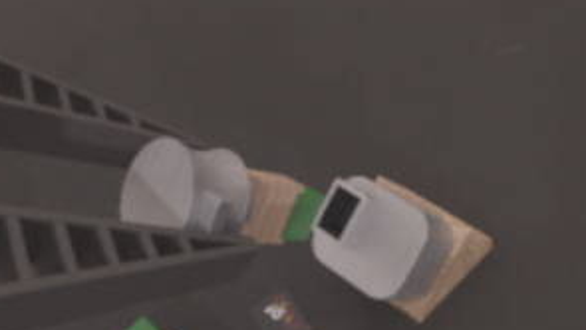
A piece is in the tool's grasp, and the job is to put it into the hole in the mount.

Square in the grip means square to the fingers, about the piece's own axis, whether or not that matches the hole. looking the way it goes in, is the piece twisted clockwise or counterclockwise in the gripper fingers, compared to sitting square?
counterclockwise
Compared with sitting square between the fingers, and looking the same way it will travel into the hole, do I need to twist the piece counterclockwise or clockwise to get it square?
clockwise
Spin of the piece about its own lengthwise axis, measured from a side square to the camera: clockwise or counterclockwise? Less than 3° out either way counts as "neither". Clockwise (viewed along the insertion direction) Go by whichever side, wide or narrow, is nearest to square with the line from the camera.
clockwise
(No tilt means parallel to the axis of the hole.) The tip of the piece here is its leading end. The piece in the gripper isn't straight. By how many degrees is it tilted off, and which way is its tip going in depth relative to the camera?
5°, tip away from the camera
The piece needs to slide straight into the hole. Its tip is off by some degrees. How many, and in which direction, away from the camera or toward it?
5 degrees, away from the camera.
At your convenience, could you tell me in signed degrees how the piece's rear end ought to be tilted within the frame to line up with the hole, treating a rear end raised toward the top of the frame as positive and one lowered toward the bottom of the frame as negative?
+6°
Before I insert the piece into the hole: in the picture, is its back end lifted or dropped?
Dropped
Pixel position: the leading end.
(304, 212)
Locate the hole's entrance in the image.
(338, 212)
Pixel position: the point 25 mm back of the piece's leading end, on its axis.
(268, 208)
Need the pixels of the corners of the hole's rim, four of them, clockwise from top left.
(338, 184), (361, 199), (338, 241), (315, 226)
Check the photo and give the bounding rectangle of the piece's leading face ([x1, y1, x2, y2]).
[285, 185, 324, 238]
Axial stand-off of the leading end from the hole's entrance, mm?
24.8 mm
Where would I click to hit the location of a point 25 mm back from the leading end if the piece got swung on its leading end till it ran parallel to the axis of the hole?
(266, 200)
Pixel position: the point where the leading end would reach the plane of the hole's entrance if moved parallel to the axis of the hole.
(337, 222)
